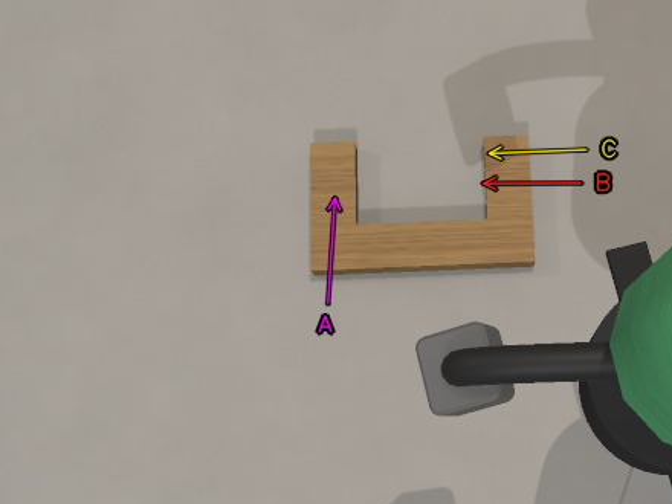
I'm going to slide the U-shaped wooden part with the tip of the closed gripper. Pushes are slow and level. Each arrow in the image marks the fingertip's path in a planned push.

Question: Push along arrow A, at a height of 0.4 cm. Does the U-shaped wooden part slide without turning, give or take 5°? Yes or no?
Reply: No
